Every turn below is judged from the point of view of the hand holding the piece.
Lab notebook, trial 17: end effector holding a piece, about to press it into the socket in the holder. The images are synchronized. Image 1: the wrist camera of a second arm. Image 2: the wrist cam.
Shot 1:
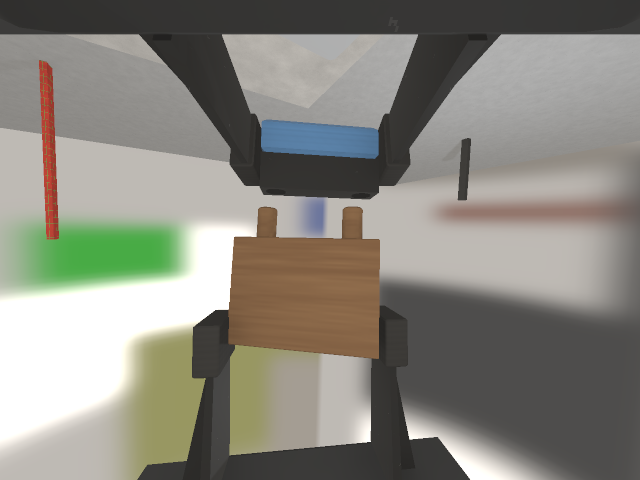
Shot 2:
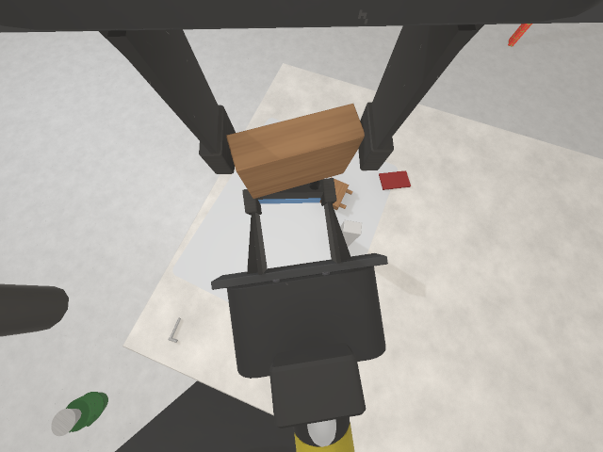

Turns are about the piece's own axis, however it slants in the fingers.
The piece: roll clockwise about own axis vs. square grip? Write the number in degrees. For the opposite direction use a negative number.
-15.6
